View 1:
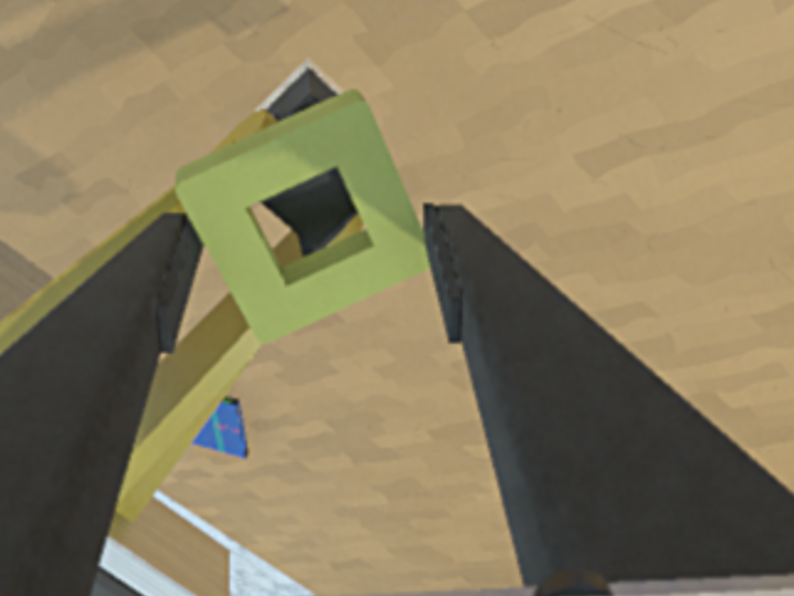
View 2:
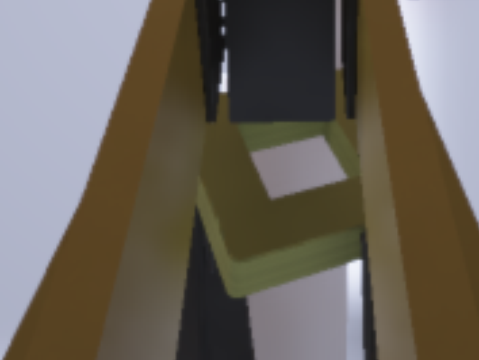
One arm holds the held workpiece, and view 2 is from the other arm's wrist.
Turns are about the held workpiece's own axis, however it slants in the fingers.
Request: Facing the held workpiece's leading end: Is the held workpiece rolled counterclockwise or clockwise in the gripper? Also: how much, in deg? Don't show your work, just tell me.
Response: 21° clockwise
